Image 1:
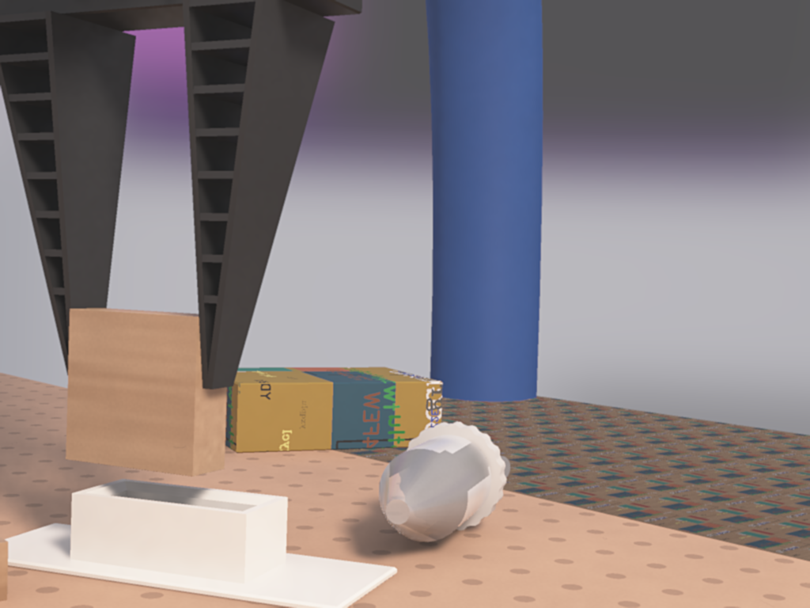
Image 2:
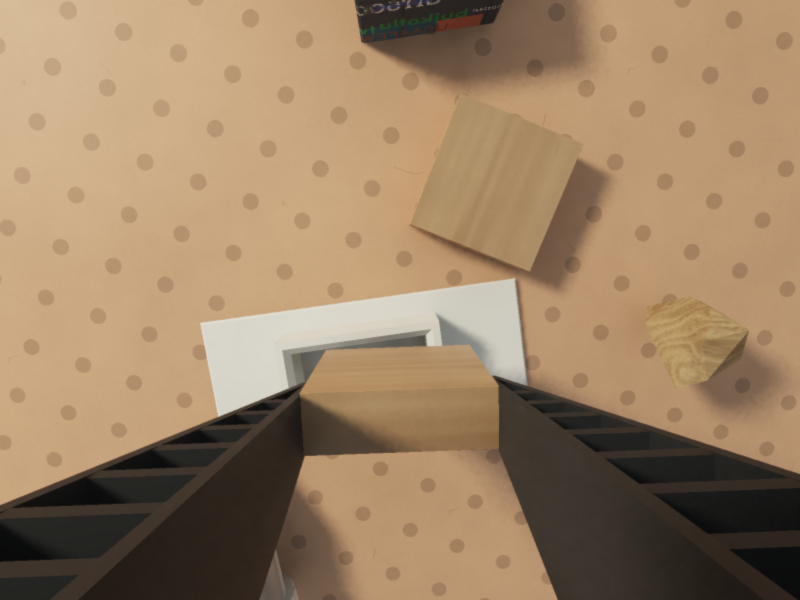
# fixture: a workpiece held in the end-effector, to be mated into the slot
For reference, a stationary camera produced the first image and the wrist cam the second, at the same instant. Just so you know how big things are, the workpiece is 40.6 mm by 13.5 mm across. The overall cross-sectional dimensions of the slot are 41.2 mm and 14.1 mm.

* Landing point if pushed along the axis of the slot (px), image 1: [143, 490]
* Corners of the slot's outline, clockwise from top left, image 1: [95, 492], [127, 482], [265, 498], [239, 508]
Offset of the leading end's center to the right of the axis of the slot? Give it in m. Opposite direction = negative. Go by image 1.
-0.0094
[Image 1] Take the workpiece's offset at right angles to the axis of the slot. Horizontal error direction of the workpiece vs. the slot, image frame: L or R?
L
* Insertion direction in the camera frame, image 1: [-0.03, 1.00, 0.03]
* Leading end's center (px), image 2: [398, 370]
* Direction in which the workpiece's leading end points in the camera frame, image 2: [-0.01, -0.12, 0.99]
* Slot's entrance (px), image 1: [180, 495]
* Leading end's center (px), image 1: [144, 464]
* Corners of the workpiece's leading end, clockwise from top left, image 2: [326, 349], [469, 344], [470, 390], [328, 395]
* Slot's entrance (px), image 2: [361, 368]
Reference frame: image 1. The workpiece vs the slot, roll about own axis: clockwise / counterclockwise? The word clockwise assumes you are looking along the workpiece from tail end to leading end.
Clockwise
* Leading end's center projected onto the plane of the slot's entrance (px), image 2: [398, 364]
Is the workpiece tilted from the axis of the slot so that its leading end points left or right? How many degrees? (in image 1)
0 degrees
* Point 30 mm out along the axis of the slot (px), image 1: [183, 378]
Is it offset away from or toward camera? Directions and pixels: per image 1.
Away
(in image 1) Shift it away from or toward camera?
Toward
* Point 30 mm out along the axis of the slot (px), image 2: [353, 401]
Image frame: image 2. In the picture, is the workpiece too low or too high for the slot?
It's too high in the picture.
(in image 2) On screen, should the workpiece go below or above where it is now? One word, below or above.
below
